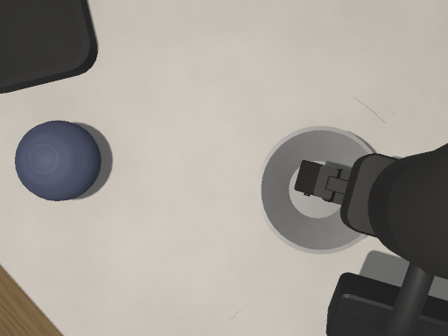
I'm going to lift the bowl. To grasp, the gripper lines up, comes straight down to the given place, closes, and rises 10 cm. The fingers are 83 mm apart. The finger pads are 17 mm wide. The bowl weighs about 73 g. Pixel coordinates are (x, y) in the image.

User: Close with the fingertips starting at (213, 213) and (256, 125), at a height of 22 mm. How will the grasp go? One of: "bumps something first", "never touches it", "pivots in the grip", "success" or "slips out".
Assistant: never touches it
